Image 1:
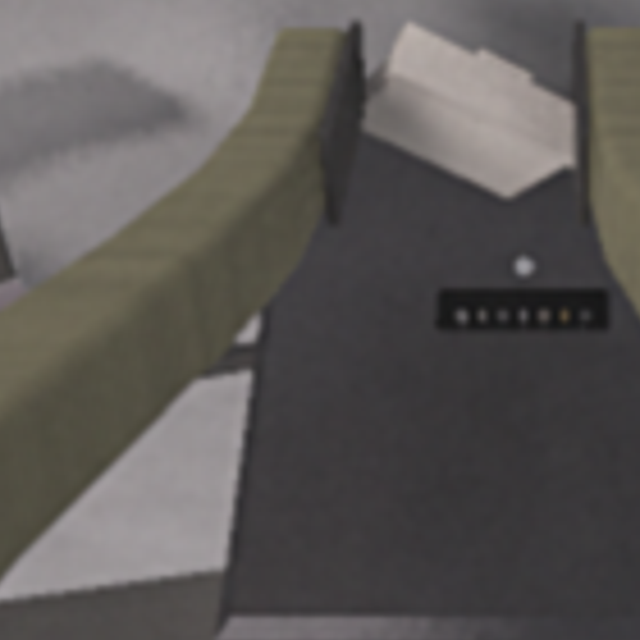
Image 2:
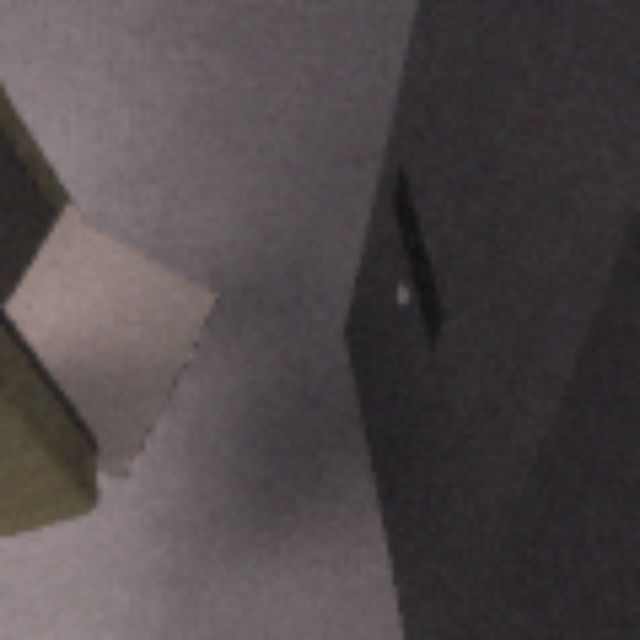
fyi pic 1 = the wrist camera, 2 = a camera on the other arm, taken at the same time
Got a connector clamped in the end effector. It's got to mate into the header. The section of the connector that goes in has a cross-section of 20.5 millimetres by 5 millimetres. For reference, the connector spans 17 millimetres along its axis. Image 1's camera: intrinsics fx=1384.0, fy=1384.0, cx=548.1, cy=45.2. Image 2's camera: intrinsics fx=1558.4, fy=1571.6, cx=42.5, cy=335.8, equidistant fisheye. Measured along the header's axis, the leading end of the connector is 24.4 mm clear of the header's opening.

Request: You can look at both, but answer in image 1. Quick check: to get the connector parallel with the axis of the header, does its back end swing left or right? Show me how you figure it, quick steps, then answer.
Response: Leading end at [435, 140]
10 mm back along its center line: [469, 115]
If it were straight, that would be at [429, 88]
The difference has a component of 38.3 px right
At about 9.61 px/mm, that's 38.3 / 9.61 = 4.0 mm
Its back end leans asin(4.0 / 10) = 24° that way, so its leading end points left
Final answer: Left
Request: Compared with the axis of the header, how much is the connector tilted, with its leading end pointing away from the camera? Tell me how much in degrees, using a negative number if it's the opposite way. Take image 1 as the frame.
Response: +19
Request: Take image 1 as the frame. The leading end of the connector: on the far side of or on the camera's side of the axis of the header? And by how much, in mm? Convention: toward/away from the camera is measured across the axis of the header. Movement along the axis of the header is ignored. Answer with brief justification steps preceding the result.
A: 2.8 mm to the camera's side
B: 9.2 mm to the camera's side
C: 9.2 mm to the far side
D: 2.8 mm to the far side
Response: Image 1: leading end at [435, 140], header at [523, 309]
Image 2: leading end at [173, 388], header at [416, 255]
Let g be the gap along the axis, d the offset away from image 1's camera, and s the offset to the right in image 1
s ≈ -8.6 mm
In image 1 it looks 18.6 mm out along the axis: 0.44 g + 0.9 d + 0.05 s = 18.6
In image 2 it looks 23.3 mm out along the axis: 0.96 g + 0.18 d + 0.21 s = 23.3
Solving: g = 24.4 mm, d = 9.2 mm
Final answer: C
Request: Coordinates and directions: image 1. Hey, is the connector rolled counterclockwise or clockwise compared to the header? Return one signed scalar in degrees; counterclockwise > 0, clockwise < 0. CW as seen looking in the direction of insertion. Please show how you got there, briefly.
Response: Across its leading end, its midline runs from [352, 101] to [516, 179]
Matched to the header, that would run from [346, 123] to [520, 157]
So it's rolled about 15° clockwise
Final answer: -15
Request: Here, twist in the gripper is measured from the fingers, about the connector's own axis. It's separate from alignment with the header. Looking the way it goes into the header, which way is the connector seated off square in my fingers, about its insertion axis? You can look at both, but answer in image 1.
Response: Clockwise
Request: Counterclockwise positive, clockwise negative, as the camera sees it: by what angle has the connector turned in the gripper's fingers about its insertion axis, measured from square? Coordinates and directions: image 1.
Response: -18°
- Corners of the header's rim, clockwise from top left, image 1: [437, 288], [610, 288], [611, 330], [434, 330]
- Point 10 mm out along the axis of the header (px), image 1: [522, 270]
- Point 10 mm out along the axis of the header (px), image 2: [317, 255]
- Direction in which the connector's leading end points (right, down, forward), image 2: [0.88, 0.47, -0.06]
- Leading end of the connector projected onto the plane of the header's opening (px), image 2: [418, 384]
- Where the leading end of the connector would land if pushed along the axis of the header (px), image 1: [448, 248]
